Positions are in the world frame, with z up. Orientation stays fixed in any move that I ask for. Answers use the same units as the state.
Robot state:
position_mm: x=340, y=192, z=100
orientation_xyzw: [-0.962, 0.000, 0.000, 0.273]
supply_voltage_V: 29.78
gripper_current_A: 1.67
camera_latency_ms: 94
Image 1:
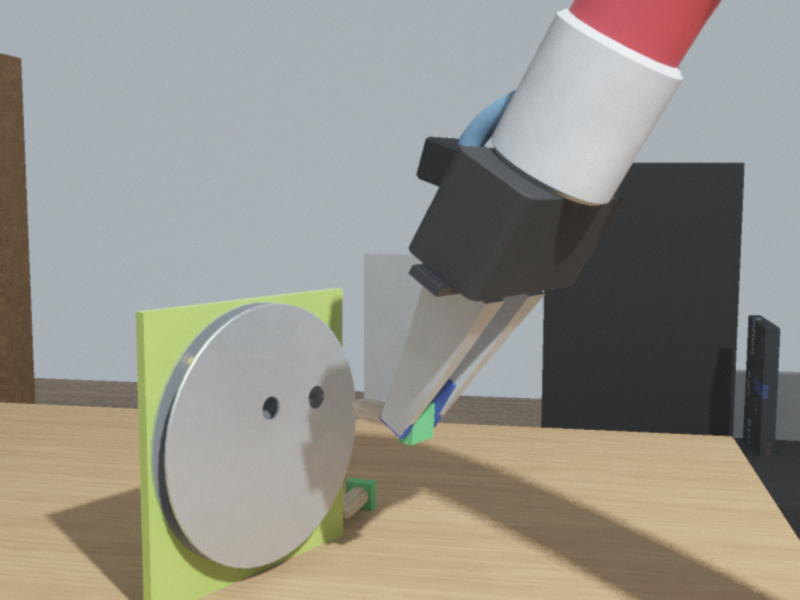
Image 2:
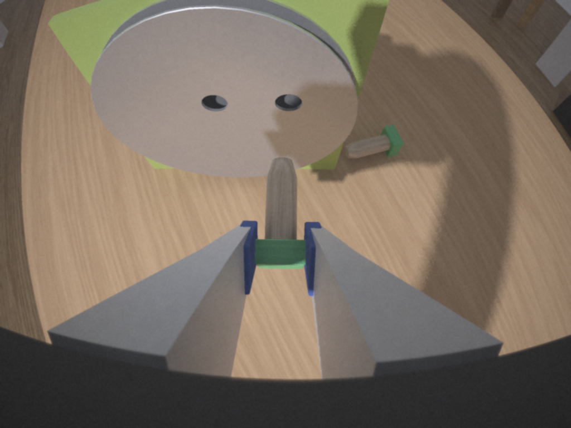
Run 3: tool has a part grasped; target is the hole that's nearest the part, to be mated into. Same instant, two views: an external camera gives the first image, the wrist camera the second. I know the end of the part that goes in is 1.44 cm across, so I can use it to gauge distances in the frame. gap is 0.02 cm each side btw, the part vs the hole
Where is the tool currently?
x=340, y=192, z=100
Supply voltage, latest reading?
29.78 V
